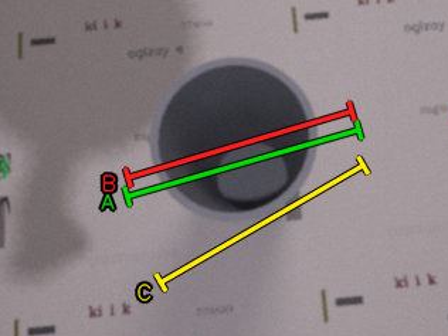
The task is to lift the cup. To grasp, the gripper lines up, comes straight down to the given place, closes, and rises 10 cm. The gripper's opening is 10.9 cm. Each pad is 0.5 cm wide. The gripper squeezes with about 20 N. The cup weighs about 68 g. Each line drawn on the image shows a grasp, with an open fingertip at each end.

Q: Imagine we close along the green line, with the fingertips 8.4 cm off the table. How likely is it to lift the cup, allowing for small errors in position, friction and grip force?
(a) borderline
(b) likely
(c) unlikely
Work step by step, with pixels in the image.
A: Open fingertips: (127, 196) and (358, 130)
Way in: clear.
The fingers overlap it by 3.0 cm from their tips.
Width at the pads: 6.7 cm
Once gripped, the pads press on it about 10° from head-on.
Weight: about 68 g
Center of mass: (245, 161), 0.6 cm horizontally from the middle of where it's gripped
The pads can hold that.
Answer: b
